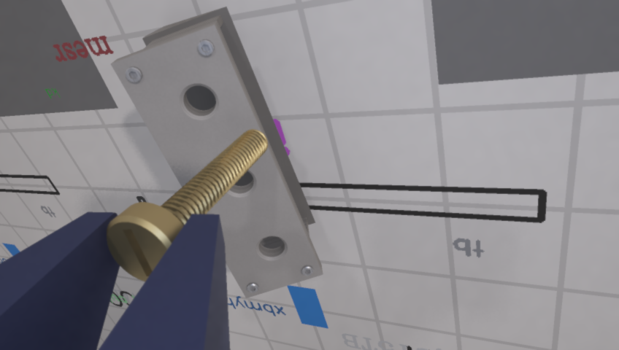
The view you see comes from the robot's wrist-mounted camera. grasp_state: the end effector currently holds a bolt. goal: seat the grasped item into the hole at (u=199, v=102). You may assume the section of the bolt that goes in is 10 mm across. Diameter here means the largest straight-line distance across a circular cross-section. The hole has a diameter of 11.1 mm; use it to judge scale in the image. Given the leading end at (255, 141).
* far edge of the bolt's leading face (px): (252, 152)
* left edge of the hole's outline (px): (183, 97)
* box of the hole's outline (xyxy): [182, 86, 215, 117]
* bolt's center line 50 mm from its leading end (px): (173, 220)
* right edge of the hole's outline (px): (215, 106)
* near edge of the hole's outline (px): (202, 87)
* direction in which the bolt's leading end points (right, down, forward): [0.31, -0.46, 0.83]
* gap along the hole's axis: 7 mm
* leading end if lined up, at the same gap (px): (196, 109)
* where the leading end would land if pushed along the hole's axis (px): (256, 133)

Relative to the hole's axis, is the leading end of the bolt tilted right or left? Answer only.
right

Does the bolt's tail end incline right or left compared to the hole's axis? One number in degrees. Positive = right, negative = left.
-21

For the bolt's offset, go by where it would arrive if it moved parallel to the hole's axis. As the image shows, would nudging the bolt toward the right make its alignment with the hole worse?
Yes

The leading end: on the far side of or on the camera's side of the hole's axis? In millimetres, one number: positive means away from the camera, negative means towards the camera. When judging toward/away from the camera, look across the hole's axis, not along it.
6

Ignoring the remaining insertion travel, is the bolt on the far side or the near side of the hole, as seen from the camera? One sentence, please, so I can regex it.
It is on the far side.
